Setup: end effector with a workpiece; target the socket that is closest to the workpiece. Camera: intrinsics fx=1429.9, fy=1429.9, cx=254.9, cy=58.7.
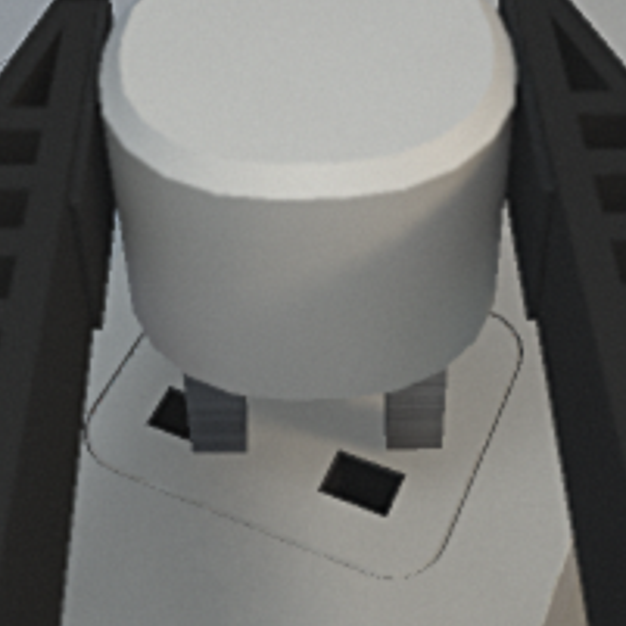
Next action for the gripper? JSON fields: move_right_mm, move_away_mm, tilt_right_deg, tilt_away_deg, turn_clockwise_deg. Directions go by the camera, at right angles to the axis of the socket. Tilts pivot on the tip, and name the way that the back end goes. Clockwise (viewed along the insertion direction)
{"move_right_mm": -1.0, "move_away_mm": -1.8, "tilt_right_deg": 0, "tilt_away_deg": -1, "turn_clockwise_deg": 25}

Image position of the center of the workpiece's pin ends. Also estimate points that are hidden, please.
(314, 372)

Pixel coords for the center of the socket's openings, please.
(307, 386)

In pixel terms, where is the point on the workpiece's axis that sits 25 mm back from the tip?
(310, 227)

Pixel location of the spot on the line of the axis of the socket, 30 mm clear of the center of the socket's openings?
(298, 212)

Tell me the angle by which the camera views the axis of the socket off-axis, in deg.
37

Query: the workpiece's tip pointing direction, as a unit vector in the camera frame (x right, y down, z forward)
[0.04, 0.77, 0.64]

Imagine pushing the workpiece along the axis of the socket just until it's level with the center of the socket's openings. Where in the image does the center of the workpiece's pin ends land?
(314, 373)

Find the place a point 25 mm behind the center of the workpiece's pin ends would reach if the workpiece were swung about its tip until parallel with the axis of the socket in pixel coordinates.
(308, 229)

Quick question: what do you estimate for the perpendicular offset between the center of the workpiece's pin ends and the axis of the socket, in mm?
2.0
